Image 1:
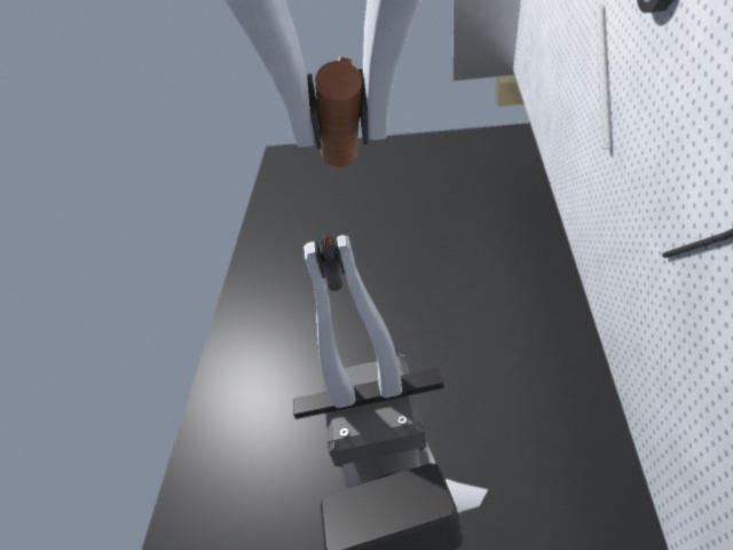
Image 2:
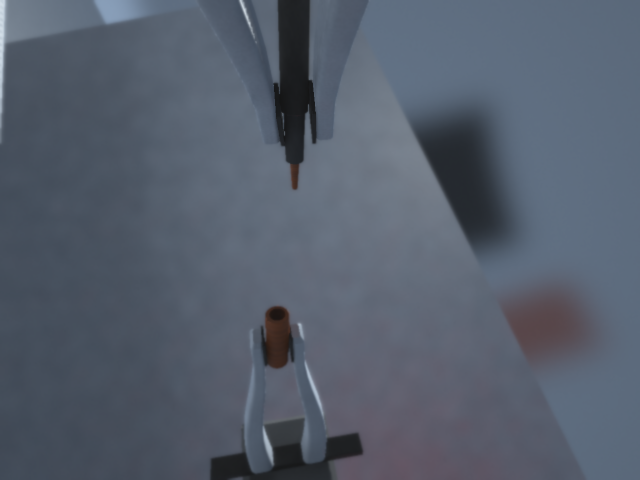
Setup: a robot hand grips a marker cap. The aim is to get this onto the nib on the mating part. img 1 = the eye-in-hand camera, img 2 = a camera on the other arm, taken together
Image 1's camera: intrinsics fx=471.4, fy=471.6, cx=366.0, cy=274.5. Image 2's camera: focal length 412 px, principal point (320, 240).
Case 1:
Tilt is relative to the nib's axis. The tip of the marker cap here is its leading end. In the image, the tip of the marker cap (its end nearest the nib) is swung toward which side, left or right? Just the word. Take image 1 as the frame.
left
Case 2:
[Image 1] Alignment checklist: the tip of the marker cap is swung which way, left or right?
left
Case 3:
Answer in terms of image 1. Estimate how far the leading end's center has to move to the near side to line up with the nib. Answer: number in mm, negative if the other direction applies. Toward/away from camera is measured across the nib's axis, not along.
2.0
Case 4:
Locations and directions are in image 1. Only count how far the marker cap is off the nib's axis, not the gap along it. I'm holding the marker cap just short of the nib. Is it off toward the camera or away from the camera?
It's off away from the camera.
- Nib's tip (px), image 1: (326, 234)
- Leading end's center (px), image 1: (339, 151)
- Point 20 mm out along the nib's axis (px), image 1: (323, 216)
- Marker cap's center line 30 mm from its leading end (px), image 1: (338, 81)
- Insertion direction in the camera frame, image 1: [-0.02, 0.26, 0.97]
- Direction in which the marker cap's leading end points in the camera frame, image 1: [-0.05, 0.26, 0.96]
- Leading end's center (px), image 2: (277, 314)
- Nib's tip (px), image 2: (294, 188)
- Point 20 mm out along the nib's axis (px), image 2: (294, 237)
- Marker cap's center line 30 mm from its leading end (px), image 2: (277, 358)
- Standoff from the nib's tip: 60.9 mm
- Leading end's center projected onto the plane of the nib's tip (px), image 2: (271, 186)
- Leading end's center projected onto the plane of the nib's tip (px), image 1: (343, 228)
